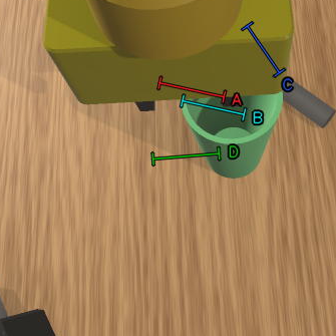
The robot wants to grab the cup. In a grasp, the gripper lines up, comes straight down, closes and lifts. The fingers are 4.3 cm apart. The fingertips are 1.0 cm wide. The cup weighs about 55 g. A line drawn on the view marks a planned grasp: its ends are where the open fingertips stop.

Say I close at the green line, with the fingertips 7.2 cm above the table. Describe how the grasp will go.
A finger hits the cup on the way in.
